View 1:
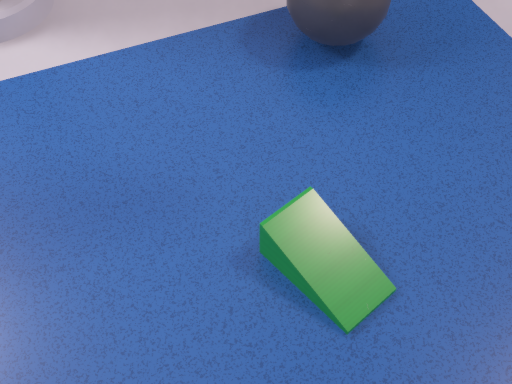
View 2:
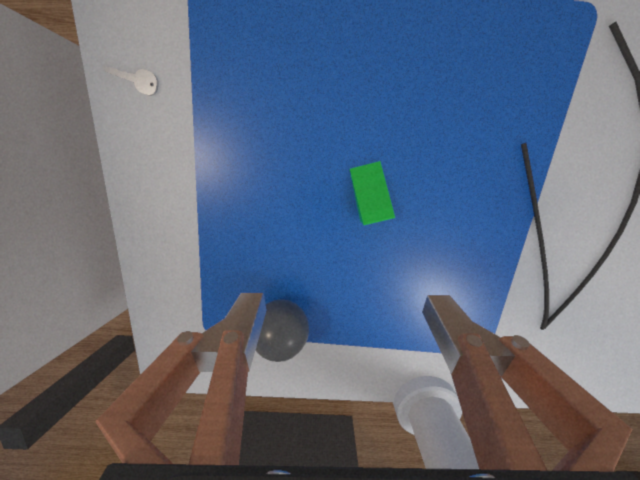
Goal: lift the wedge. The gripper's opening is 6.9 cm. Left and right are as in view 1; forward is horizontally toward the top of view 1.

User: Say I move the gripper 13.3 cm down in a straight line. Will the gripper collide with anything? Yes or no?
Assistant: No
